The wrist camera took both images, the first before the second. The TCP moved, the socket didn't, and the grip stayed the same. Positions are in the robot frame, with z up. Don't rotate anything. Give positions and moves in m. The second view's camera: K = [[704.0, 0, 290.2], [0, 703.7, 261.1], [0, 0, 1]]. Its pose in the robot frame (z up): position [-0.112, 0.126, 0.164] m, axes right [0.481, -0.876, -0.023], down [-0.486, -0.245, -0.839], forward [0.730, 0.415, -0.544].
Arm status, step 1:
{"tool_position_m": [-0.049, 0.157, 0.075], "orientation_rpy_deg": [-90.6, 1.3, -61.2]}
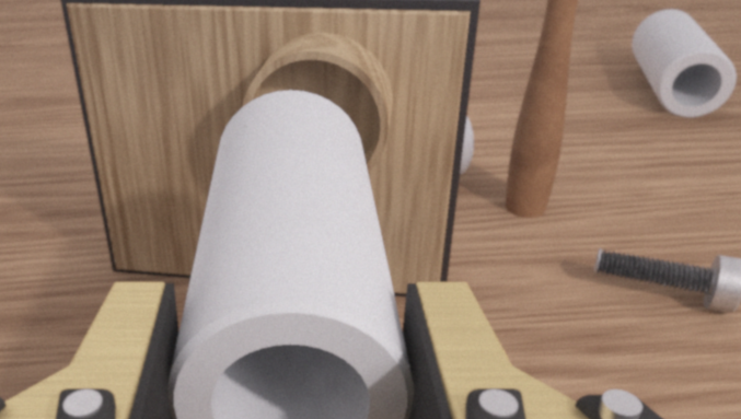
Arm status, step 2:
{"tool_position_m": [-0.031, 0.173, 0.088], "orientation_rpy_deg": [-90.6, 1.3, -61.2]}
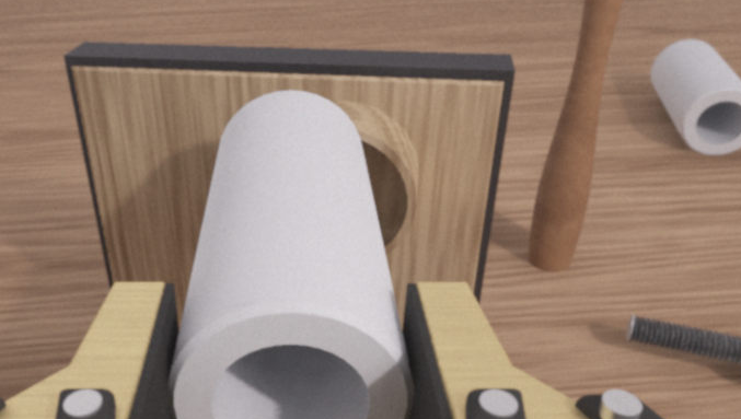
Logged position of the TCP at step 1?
[-0.049, 0.157, 0.075]
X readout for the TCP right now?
-0.031
